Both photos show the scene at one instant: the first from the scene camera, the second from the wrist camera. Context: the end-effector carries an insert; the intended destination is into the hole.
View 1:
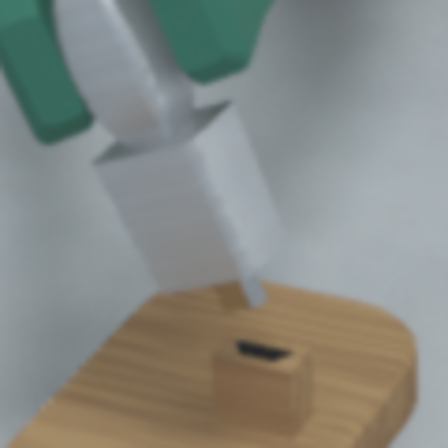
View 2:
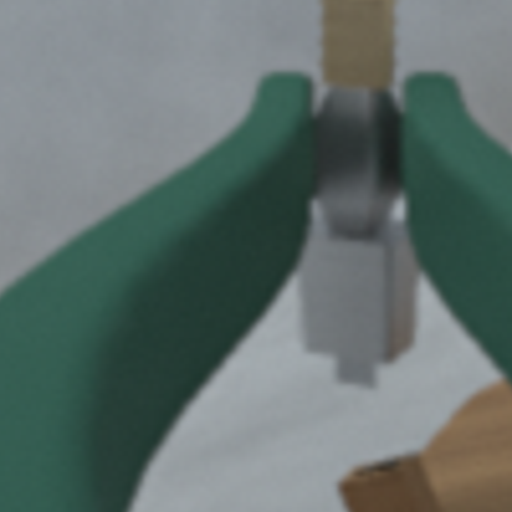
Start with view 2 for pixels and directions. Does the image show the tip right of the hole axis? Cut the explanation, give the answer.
yes

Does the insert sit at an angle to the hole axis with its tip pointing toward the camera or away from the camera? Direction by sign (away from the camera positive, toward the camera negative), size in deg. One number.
12

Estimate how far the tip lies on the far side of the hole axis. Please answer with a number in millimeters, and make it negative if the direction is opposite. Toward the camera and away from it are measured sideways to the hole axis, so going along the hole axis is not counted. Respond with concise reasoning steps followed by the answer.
View 2: tip at (358, 383), hole at (376, 468)
View 1: tip at (243, 306), hole at (261, 351)
Let g be the gap along the axis, d the offset away from view 2's camera, and s the offset to the right in view 2
s ≈ 1.8 mm
In view 2 it looks 10.5 mm out along the axis: 0.96 g + 0.27 d = 10.5
In view 1 it looks 4.7 mm out along the axis: 0.84 g - 0.54 d - 0.02 s = 4.7
Solving: g = 9.3 mm, d = 5.7 mm
Final answer: 5.7

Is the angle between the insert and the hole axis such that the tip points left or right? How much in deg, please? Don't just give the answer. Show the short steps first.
Tip at (358, 383)
30 mm back along its center line: (358, 144)
If it were straight, that would be at (267, 155)
The difference has a component of 86.8 px right
At about 8.46 px/mm, that's 86.8 / 8.46 = 10.3 mm
Its rear end leans asin(10.3 / 30) = 20° that way, so its tip points left
Final answer: left, 20°

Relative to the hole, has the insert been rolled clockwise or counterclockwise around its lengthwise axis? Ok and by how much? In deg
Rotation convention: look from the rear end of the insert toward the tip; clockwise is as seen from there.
Can't tell exactly from this view: somewhere between 26° clockwise and 6° counterclockwise. I'd look again from closer, or from another side.

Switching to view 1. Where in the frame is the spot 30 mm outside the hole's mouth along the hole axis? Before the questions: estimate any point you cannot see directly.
(246, 97)

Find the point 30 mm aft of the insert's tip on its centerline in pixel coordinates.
(118, 41)

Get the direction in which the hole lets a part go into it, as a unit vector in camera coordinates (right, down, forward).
[0.02, 0.82, 0.57]

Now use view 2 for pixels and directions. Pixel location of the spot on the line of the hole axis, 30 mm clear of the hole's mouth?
(283, 237)

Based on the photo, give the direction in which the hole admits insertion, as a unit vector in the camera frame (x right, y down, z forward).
[0.36, 0.93, 0.08]

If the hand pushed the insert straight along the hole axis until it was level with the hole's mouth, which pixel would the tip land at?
(385, 451)

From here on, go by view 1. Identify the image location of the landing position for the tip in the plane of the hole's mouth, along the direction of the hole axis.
(248, 382)

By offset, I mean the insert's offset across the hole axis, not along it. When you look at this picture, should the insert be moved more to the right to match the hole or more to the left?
right

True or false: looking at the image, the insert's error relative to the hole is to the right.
False

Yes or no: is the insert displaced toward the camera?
Yes
